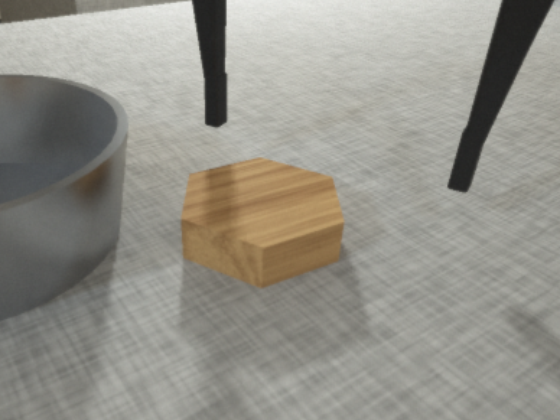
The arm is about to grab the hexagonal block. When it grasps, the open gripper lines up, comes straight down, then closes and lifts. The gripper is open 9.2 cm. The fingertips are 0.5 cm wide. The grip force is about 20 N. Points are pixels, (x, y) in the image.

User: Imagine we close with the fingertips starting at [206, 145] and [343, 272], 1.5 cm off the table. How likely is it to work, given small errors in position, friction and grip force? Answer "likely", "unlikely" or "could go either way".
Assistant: could go either way
